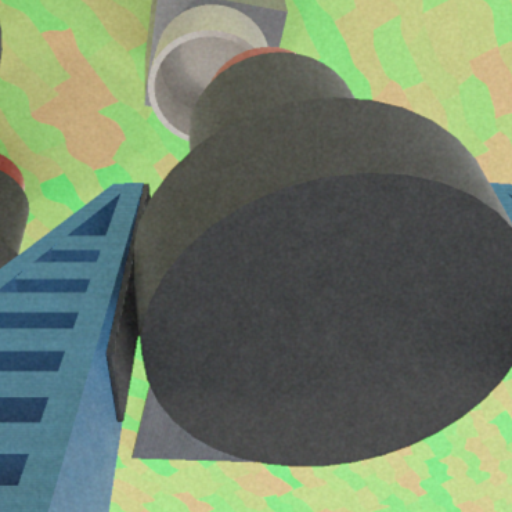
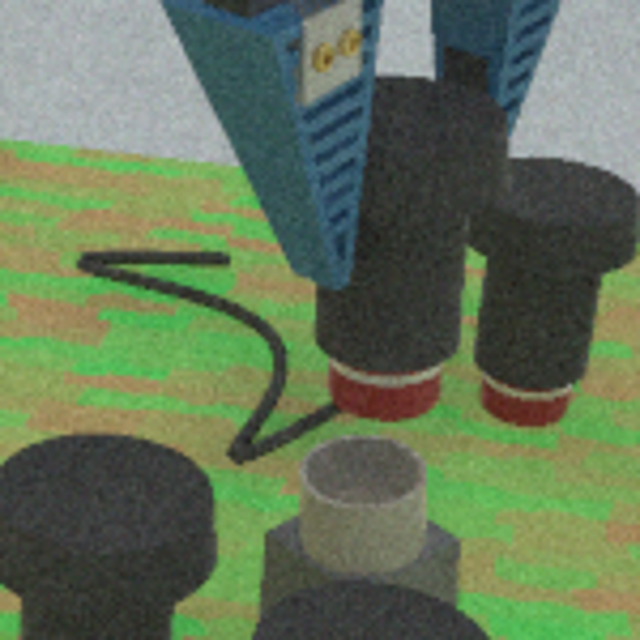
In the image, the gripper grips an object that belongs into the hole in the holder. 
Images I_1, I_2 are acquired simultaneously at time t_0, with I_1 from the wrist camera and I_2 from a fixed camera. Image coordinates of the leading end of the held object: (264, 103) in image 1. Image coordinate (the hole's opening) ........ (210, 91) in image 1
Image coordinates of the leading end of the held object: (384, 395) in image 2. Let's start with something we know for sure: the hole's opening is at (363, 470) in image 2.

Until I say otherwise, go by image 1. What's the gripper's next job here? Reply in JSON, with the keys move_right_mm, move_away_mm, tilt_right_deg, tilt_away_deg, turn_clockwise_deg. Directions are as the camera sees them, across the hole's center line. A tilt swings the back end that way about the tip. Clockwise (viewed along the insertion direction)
{"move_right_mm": -11.7, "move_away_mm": 3.0, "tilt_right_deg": -5, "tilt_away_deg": 2, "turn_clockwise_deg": 0}
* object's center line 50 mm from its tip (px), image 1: (311, 251)
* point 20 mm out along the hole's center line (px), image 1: (207, 132)
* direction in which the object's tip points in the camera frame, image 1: [-0.09, -0.51, 0.85]
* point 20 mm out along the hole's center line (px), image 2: (364, 396)
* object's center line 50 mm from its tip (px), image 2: (394, 189)
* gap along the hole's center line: 12.8 mm
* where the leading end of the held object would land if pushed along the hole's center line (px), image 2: (383, 442)
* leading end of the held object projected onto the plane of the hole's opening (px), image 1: (262, 78)
